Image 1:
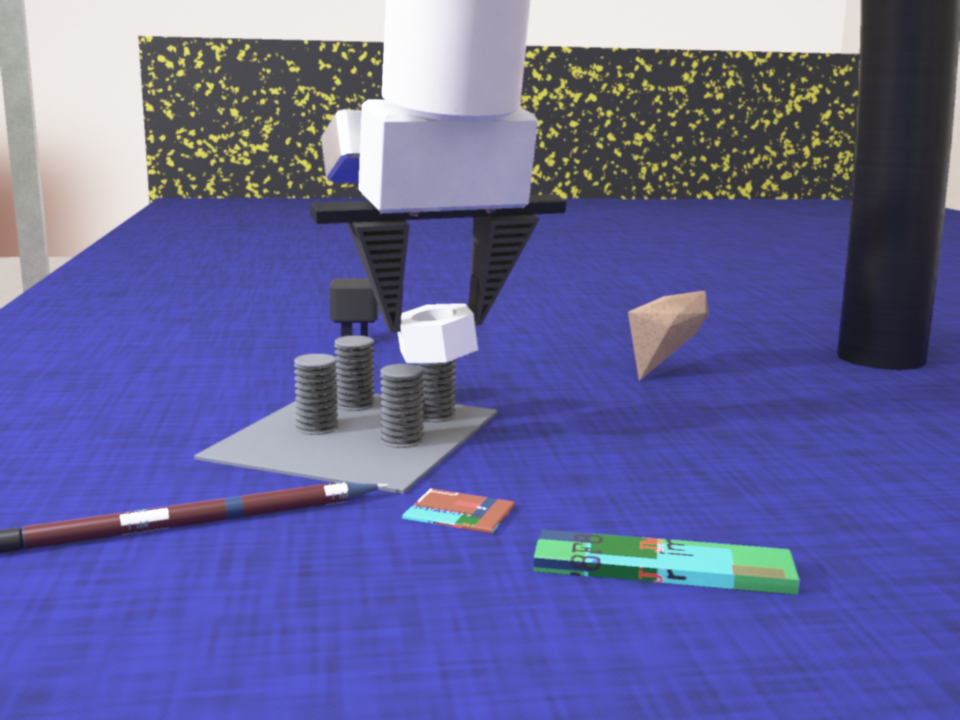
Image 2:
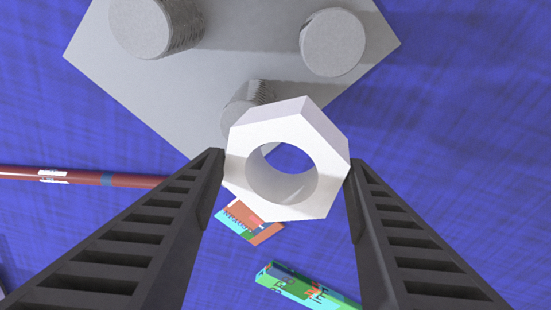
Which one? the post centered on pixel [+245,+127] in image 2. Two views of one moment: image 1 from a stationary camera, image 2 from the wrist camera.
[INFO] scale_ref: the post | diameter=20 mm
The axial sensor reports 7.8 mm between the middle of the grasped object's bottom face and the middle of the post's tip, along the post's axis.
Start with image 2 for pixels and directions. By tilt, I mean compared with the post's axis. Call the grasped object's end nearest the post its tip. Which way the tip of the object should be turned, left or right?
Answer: It should be turned to the left.
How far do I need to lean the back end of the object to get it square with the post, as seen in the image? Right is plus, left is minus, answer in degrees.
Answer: 9°
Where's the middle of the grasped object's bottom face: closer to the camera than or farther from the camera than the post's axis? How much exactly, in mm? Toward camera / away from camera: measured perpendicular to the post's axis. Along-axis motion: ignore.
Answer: farther, 0.3 mm
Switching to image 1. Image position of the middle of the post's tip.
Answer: (402, 369)
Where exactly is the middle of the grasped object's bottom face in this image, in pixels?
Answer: (439, 351)
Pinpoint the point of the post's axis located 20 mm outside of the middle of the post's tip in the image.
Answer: (402, 325)
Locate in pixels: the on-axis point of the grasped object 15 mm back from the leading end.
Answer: (434, 319)
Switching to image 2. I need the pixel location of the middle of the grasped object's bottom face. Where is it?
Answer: (290, 147)
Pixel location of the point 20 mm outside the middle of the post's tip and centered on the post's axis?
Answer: (233, 154)
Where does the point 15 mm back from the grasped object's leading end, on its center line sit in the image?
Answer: (281, 171)
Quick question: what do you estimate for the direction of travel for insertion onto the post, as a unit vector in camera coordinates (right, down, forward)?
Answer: [0.06, -0.49, 0.87]
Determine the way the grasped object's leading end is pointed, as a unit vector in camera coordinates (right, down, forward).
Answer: [0.21, -0.47, 0.86]
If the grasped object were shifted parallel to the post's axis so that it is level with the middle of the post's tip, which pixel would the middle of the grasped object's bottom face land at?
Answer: (290, 137)
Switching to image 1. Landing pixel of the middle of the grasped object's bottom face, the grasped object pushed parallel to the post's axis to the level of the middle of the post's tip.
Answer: (438, 367)
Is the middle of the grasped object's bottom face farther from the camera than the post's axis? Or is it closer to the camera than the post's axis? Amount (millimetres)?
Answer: farther, 2.8 mm
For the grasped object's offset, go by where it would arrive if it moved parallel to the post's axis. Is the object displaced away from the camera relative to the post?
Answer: Yes
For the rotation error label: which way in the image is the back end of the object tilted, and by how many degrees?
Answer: Left, 8°
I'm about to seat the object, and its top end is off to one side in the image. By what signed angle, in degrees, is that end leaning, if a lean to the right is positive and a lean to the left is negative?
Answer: -8°
